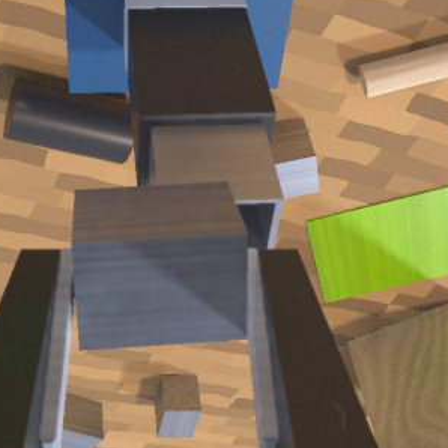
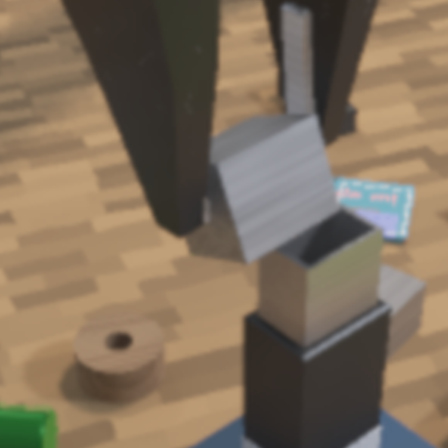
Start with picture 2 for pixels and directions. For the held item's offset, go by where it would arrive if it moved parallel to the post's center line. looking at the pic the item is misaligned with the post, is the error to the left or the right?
to the left

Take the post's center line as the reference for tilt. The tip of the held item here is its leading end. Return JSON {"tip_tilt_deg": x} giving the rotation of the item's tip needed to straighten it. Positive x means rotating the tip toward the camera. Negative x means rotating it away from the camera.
{"tip_tilt_deg": -16}

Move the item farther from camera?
Yes

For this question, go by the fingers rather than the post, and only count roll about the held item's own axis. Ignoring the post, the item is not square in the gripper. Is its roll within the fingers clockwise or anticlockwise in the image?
Anticlockwise

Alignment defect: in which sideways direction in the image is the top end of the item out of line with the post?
Left

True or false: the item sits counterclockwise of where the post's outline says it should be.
True.

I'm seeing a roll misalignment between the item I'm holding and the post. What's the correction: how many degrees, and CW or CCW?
2° CW
